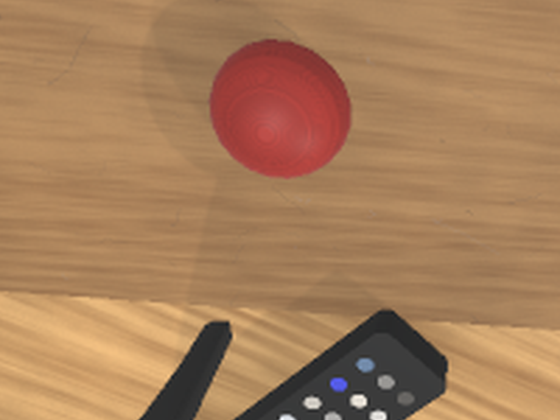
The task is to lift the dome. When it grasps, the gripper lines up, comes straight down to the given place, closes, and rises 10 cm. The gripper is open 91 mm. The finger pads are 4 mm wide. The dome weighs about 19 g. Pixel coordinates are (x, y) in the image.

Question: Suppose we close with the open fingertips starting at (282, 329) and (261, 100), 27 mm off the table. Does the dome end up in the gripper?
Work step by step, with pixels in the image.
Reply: Way in: clear.
Between the pads: nothing. They close 2 mm short of it.
Answer: No
